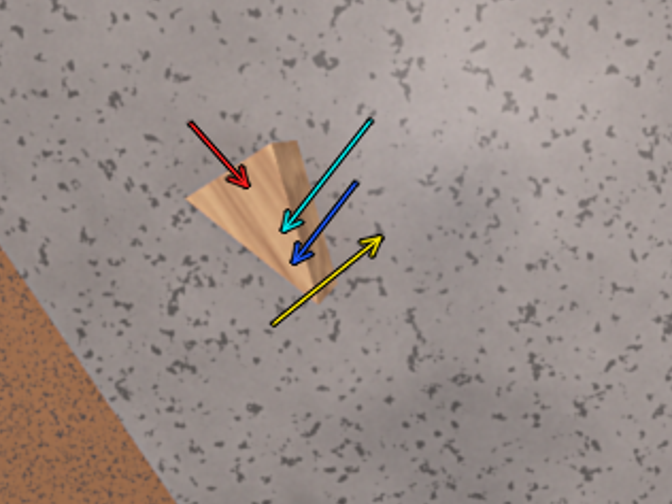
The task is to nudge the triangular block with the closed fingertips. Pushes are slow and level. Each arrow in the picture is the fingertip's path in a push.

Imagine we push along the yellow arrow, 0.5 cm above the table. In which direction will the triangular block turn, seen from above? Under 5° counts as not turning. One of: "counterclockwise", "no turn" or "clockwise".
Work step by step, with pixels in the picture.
The push goes from (273, 323) to (379, 238).
In the picture, it goes mostly right.
The center of mass is at (273, 211). Projected to the push's height, it's at (282, 206).
The push's line passes below the center of mass.
Pushing right, below the center of mass, turns it counterclockwise.
Answer: counterclockwise
